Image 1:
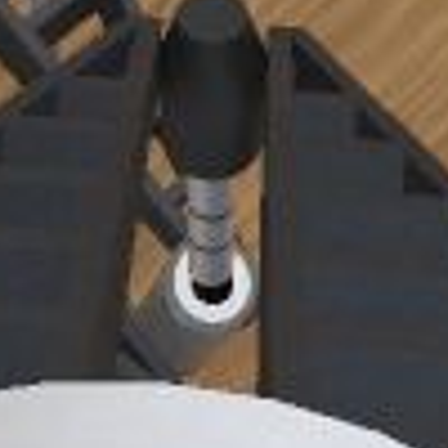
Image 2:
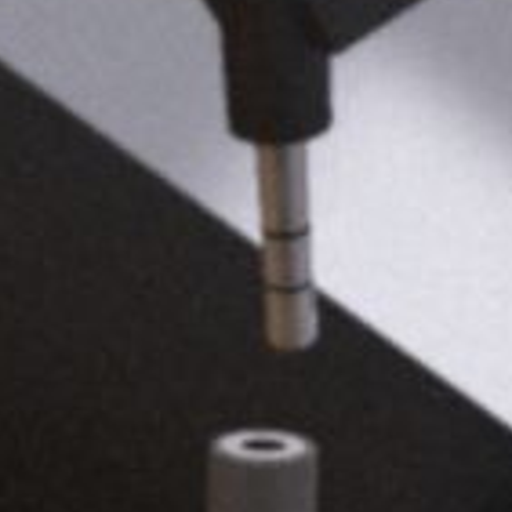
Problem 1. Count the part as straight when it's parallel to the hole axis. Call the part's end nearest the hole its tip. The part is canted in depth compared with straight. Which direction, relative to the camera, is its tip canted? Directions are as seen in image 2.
Away from the camera
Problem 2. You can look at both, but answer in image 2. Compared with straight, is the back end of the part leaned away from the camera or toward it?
Toward the camera
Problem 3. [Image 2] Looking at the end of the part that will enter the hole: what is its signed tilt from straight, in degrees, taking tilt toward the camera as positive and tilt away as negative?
-20°
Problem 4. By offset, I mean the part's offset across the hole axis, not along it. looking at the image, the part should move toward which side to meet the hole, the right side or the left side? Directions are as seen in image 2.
the left side
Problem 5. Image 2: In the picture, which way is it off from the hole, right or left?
right
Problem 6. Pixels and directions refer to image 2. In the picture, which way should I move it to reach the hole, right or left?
left
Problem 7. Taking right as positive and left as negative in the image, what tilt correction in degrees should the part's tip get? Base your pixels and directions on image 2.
-5°
